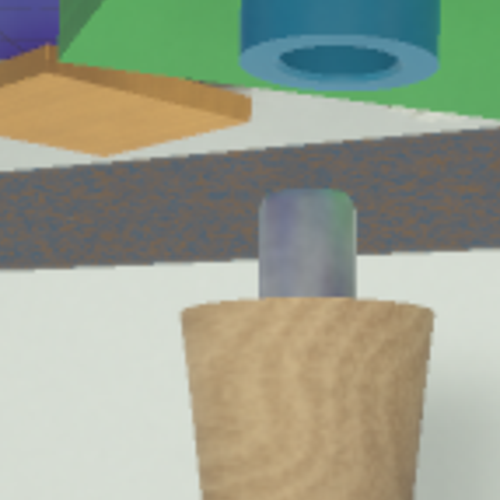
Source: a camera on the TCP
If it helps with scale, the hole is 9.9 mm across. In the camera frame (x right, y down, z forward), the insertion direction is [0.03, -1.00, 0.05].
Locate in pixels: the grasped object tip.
(307, 197)
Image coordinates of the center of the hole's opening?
(338, 65)
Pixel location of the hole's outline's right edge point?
(397, 66)
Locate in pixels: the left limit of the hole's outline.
(279, 63)
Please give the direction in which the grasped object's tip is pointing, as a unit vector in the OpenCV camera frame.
[0.00, -1.00, 0.08]
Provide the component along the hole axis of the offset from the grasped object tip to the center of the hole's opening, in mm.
10 mm
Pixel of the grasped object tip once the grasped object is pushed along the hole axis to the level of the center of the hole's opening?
(310, 87)
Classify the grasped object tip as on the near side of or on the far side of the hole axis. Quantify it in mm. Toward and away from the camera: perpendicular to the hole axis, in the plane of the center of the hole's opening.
Far side, 7 mm
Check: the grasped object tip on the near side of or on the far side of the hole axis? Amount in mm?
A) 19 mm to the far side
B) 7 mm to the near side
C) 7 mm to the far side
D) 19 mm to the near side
C
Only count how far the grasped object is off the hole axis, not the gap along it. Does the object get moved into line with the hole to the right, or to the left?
right
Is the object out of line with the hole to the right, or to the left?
left
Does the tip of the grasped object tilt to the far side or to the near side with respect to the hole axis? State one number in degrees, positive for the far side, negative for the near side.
2
